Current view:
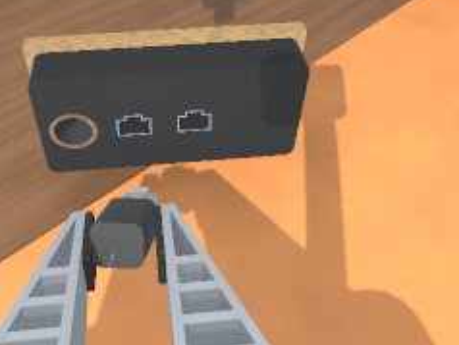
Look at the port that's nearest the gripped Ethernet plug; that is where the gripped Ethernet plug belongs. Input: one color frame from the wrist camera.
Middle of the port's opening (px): (134, 127)
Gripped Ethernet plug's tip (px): (142, 201)
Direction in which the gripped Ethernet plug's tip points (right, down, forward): [0.13, -0.17, 0.98]
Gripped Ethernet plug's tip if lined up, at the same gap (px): (137, 193)
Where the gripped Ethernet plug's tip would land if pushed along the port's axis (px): (138, 135)
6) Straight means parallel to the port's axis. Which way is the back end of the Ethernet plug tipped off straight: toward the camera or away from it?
The back end is tipped toward the camera.
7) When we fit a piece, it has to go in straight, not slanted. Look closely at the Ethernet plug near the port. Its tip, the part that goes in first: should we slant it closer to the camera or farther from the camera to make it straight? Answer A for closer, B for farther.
A
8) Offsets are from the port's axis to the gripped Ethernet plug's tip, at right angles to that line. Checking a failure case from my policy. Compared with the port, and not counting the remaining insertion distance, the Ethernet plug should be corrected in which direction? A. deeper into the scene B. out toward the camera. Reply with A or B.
B
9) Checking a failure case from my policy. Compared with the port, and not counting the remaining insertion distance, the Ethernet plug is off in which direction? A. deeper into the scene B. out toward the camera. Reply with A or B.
A
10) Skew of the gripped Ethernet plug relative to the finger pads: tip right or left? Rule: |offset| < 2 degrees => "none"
Right
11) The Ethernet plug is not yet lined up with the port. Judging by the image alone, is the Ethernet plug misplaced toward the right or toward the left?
Toward the right
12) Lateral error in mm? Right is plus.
2 mm
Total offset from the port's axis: 5 mm
